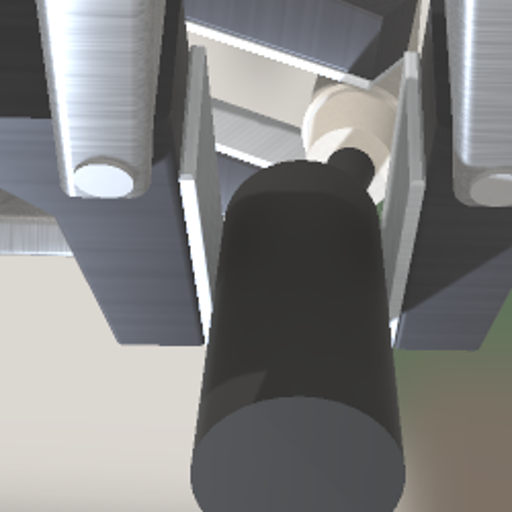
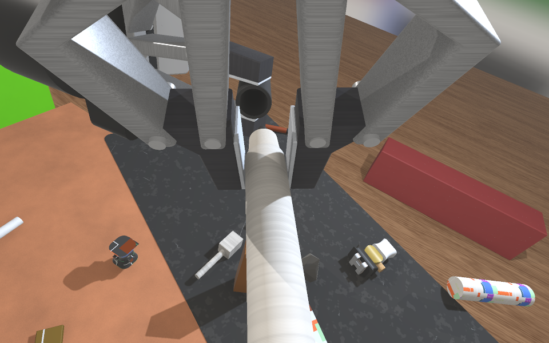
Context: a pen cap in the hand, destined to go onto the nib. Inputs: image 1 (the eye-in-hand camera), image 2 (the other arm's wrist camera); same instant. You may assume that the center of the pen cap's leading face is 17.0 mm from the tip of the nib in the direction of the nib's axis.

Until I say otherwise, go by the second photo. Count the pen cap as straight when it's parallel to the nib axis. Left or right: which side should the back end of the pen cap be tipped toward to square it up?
Left
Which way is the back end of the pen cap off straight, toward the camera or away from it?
Away from the camera, by 7°.
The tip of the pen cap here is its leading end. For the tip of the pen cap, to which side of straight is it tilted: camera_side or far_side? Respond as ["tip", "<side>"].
["tip", "camera_side"]
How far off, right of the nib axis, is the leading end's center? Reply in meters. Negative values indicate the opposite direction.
-0.0031
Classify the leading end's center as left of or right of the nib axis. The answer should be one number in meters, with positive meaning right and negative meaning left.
-0.0031
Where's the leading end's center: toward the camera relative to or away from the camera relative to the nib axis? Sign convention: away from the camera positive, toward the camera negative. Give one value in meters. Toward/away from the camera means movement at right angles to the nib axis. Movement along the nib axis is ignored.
-0.0042
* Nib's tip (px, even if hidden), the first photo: (345, 196)
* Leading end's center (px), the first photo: (301, 228)
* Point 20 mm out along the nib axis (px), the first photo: (330, 272)
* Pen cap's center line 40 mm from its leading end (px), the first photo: (298, 477)
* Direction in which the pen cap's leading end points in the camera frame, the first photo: [-0.03, -0.56, 0.83]
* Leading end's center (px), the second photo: (253, 102)
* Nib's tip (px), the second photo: (262, 129)
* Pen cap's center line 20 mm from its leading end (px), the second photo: (254, 88)
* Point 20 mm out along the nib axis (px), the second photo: (260, 106)
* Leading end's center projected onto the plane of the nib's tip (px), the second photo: (254, 122)
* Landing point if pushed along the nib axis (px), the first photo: (317, 167)
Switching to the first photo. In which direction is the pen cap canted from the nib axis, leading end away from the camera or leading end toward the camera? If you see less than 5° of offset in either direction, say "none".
none
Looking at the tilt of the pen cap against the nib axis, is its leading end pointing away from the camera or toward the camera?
Toward
